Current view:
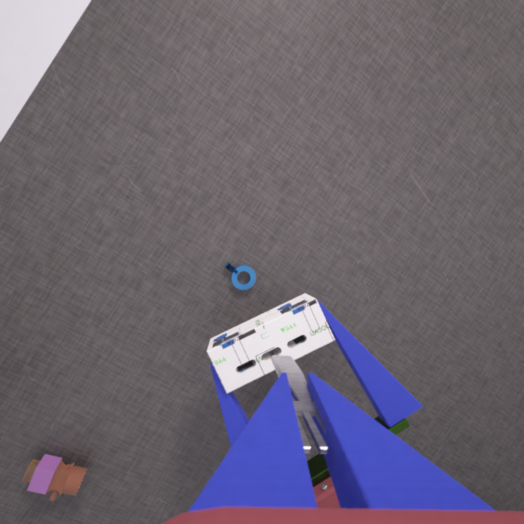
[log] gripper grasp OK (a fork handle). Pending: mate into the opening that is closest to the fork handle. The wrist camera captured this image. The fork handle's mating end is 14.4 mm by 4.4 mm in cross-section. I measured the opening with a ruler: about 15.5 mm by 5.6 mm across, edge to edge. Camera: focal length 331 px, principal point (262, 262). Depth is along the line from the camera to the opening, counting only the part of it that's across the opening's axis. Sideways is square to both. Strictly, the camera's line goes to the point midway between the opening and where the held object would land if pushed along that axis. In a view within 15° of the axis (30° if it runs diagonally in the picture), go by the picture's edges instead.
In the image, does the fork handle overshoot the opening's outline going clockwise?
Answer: Yes.

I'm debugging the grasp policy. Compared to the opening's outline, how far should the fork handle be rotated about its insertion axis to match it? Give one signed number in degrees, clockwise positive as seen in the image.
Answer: -29.0°

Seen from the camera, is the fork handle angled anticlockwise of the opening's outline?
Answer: No

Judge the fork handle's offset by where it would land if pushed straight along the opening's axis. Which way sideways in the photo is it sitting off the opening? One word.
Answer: right

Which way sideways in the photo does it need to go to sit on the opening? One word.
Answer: left

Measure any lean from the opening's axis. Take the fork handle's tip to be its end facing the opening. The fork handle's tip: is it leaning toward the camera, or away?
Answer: away

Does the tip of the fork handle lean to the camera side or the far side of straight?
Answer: It leans to the far side, by 2.6°.

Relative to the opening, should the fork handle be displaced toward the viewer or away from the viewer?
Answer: Away from the viewer
